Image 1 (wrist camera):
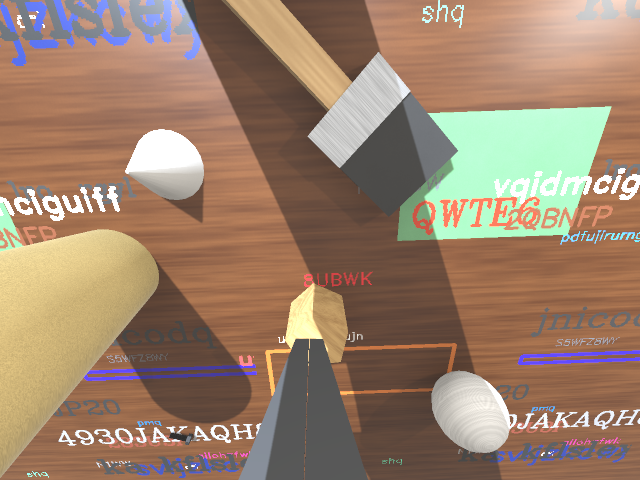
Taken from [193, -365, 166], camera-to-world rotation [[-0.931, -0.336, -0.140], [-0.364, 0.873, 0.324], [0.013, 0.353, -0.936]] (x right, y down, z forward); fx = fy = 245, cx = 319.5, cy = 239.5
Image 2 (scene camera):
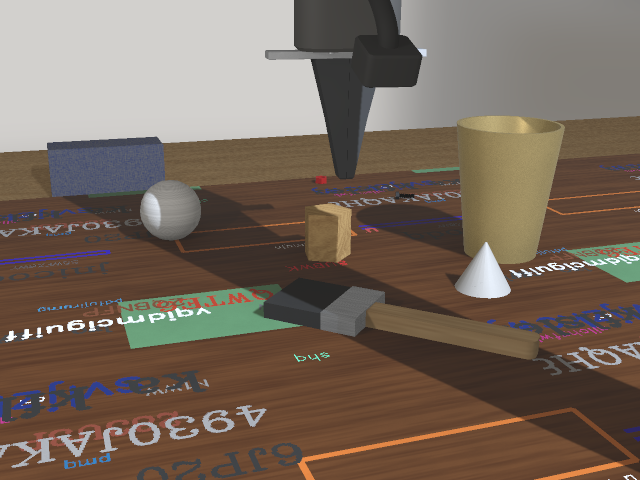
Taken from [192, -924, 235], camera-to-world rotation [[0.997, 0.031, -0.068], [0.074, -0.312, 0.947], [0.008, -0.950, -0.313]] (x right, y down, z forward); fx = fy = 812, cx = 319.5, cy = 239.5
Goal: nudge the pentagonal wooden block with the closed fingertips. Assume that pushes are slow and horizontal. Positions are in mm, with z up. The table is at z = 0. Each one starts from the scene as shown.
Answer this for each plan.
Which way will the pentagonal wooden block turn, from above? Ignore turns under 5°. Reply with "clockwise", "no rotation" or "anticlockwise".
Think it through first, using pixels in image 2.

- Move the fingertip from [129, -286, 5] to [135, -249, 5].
Center of mass: [326, 232]
Path: [299, 261] to [310, 247]
Looking along the push, its line passes 15 mm left of the center of mass.
Pushing on the left turns it clockwise.
Answer: clockwise

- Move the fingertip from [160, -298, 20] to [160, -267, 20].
Center of mass: [326, 232]
Path: [336, 250] to [337, 238]
Looking along the push, its line passes 10 mm right of the center of mass.
Pushing on the right turns it counterclockwise.
Answer: anticlockwise

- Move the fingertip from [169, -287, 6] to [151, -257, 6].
Center of mass: [326, 232]
Path: [346, 261] to [328, 249]
The line of the push goes through the center of mass.
That leaves almost no lever to turn it.
Answer: no rotation

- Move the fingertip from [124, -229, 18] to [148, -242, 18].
Center of mass: [326, 232]
Path: [300, 226] to [325, 231]
Looking along the push, its line passes 10 mm left of the center of mass.
Pushing on the left turns it clockwise.
Answer: clockwise
